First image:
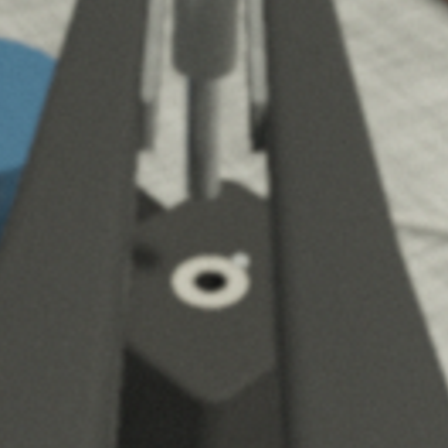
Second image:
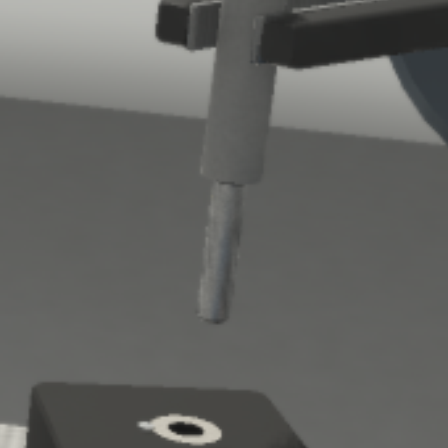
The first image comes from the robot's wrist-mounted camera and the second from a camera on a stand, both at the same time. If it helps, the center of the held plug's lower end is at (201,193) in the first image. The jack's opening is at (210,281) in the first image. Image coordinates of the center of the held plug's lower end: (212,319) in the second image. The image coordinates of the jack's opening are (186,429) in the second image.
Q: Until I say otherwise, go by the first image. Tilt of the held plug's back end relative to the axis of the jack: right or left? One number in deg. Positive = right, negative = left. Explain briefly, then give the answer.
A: Tip at (201,193)
20 mm back along its center line: (204,46)
If it were straight, that would be at (204,46)
The difference has a component of 0.0 px right
At about 9.4 px/mm, that's 0.0 / 9.4 = 0.0 mm
Its back end leans asin(0.0 / 20) = 0° that way
Final answer: 0
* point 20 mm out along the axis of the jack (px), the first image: (213,151)
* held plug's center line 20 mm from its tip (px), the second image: (233,159)
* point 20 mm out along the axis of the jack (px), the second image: (205,275)
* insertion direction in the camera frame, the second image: [-0.08, 0.97, 0.24]
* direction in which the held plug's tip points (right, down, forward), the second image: [-0.08, 0.97, 0.24]
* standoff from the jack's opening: 14.5 mm
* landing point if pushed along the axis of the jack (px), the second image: (198,431)
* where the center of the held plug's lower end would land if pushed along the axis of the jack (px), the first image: (199,286)
